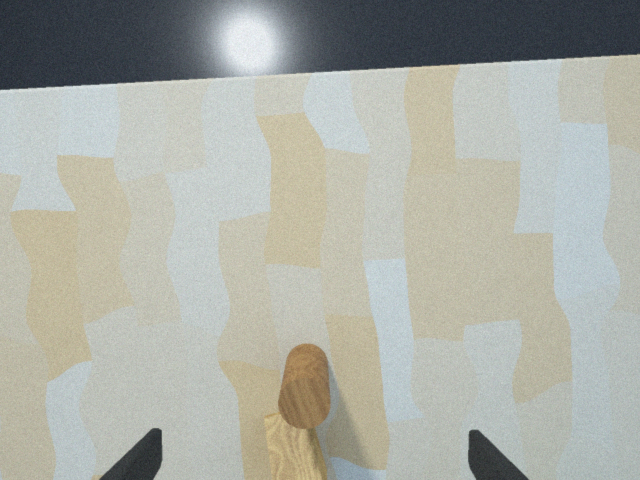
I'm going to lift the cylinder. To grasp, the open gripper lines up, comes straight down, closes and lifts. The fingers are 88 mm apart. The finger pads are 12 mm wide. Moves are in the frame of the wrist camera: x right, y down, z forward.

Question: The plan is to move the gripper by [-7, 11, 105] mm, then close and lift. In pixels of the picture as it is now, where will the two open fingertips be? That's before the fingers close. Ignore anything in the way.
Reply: [217, 377] and [390, 378]

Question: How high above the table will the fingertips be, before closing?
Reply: 25 mm

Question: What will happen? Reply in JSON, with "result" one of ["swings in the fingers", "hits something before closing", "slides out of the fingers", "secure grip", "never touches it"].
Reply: {"result": "secure grip"}
